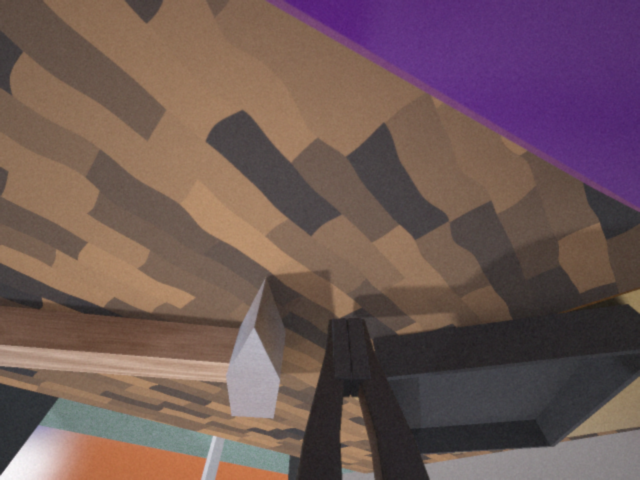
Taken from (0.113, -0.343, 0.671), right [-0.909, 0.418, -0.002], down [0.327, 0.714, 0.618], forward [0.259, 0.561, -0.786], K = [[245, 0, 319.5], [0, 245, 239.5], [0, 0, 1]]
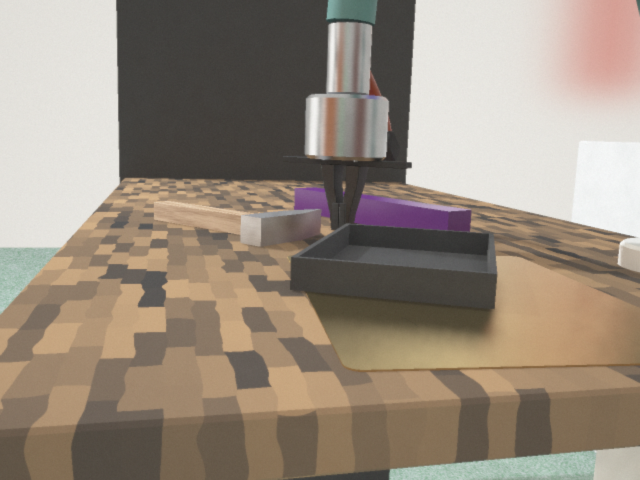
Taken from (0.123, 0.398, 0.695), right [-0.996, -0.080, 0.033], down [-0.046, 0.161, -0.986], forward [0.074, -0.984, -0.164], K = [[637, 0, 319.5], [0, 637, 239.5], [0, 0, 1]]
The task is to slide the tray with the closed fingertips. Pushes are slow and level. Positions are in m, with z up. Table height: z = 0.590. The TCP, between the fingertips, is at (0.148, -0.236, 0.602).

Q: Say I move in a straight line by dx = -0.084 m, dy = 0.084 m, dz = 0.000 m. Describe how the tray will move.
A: It slides, and turns clockwise by about 15° (seen from above).

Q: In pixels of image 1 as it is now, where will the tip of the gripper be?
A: (525, 367)

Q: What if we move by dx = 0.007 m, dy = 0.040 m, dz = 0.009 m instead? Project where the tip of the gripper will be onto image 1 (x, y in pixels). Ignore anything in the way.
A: (359, 381)

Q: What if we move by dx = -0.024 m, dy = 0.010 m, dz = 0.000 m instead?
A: (397, 328)
